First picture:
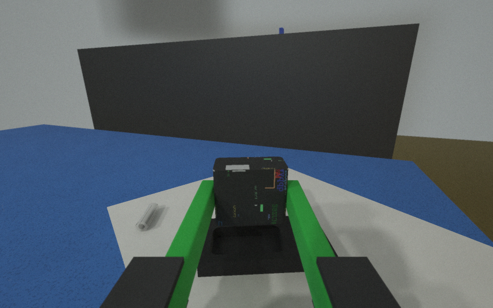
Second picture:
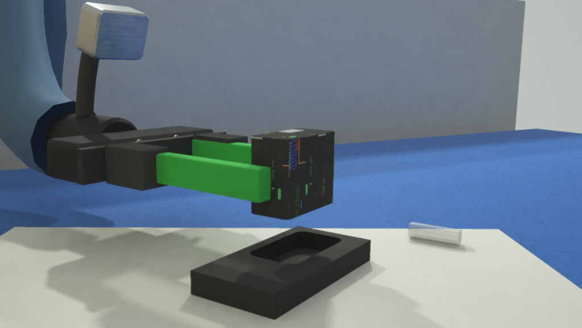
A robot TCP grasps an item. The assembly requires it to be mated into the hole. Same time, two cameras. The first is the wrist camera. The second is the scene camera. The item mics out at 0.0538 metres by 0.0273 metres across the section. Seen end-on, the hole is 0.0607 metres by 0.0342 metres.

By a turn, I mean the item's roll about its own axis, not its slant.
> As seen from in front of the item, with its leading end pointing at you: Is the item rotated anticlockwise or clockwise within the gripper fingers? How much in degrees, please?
3 deg clockwise
